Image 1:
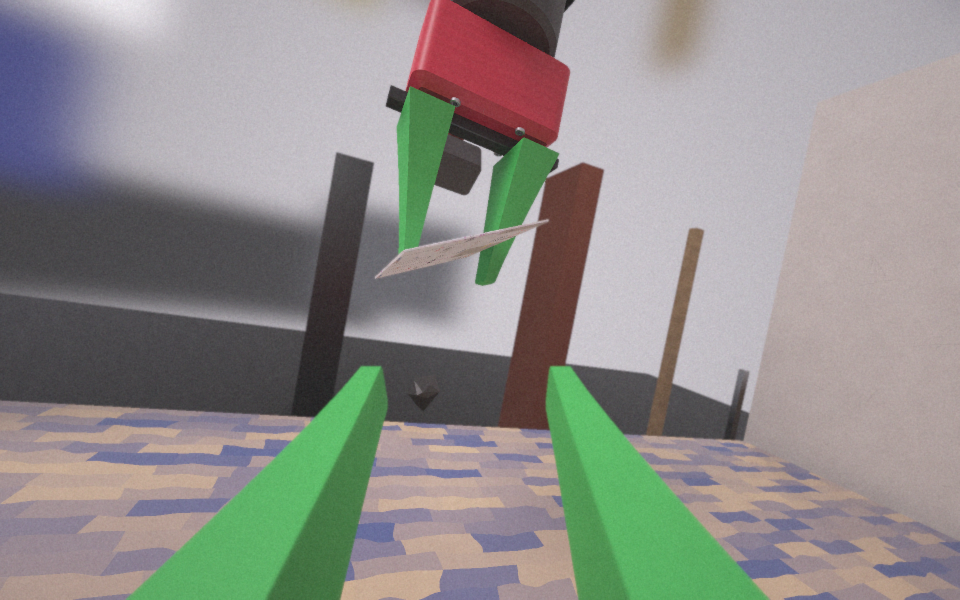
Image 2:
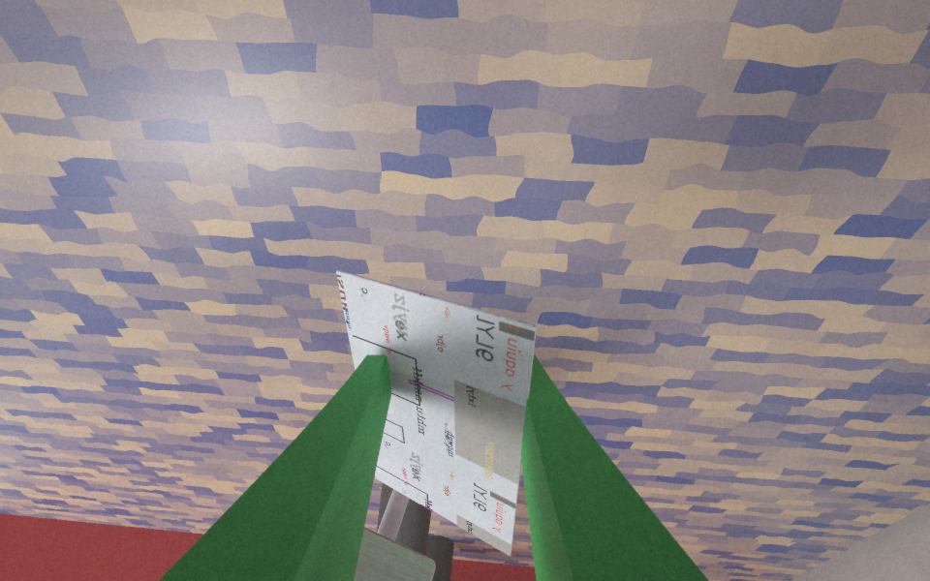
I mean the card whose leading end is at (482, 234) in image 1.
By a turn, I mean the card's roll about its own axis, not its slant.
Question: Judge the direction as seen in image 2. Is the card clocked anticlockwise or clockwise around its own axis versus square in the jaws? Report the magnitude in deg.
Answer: clockwise, 28.5°
